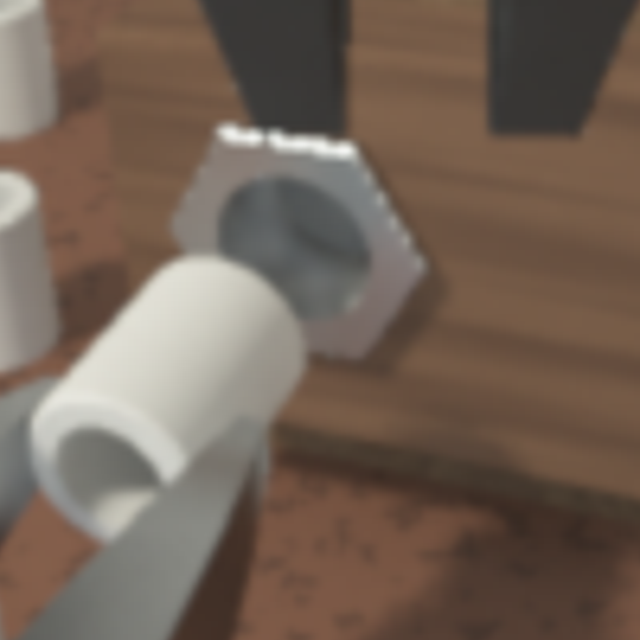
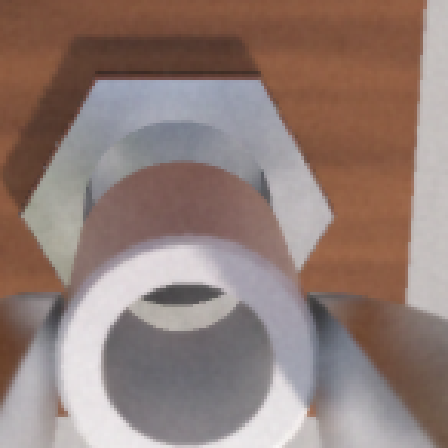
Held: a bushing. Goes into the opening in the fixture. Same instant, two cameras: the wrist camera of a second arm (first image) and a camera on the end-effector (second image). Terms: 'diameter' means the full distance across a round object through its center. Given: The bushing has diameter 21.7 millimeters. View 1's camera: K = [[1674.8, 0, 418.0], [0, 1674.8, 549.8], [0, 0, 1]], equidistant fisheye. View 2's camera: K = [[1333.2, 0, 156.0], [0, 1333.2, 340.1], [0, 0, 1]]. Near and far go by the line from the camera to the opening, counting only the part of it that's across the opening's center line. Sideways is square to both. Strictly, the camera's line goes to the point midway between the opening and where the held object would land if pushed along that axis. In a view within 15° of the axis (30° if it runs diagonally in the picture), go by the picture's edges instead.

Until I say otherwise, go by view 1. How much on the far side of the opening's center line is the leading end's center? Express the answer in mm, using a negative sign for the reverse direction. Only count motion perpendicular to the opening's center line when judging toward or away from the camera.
0.1
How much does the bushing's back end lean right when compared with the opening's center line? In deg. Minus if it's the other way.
0
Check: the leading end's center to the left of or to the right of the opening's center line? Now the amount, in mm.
left, 0.1 mm
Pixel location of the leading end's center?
[223, 334]
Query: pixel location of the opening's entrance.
[292, 249]
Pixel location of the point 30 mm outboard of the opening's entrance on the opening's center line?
[191, 375]
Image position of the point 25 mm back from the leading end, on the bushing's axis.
[128, 455]
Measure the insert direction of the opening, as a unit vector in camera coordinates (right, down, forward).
[0.35, -0.63, 0.70]
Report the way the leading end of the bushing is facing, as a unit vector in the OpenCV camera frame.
[0.35, -0.63, 0.70]
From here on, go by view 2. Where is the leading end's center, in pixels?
[181, 265]
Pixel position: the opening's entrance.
[177, 215]
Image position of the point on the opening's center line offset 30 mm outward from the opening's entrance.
[182, 292]
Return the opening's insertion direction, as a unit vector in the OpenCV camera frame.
[0.00, -0.33, 0.94]
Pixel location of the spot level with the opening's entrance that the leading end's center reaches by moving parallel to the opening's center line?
[178, 215]
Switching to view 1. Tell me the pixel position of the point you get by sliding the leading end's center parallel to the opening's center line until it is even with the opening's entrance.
[292, 249]
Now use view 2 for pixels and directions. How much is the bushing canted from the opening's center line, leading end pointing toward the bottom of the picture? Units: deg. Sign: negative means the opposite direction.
0
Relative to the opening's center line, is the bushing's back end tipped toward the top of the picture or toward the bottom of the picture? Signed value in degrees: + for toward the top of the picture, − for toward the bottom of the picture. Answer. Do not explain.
0
